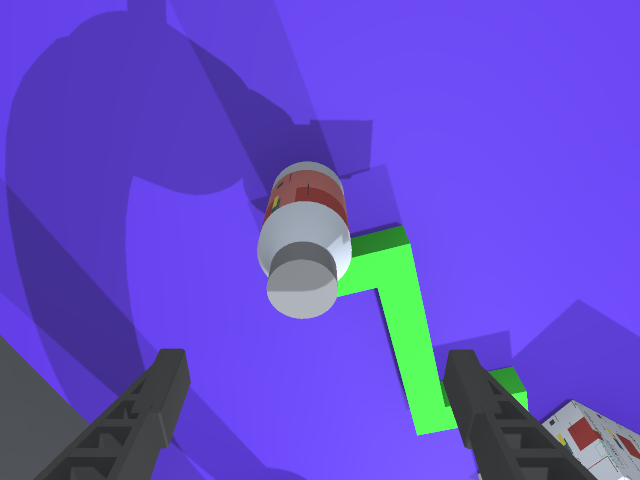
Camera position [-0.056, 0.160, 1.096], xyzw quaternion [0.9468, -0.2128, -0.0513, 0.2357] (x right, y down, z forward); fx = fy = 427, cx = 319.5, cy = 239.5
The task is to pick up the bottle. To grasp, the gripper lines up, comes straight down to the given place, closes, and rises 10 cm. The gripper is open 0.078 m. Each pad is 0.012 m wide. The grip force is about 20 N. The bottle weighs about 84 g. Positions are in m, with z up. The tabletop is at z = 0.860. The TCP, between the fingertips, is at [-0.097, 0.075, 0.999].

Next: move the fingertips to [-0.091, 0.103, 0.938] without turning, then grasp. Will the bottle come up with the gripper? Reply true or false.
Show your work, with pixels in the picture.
Open fingertips: [203, 199] and [398, 200]
Their height above the table: 0.078 m
Way in: clear.
Between the pads: nothing. They close 0.008 m to the side of it.
Answer: false

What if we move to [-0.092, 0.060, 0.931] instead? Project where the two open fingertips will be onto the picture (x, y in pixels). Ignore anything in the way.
[255, 274] and [425, 275]

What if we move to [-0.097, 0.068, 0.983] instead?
[211, 342] and [437, 343]

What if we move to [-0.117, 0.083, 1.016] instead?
[90, 413] and [379, 414]

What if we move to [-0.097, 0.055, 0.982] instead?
[231, 366] and [448, 366]

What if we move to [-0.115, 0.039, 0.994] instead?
[204, 437] and [422, 437]

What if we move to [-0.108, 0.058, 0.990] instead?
[195, 388] and [422, 388]
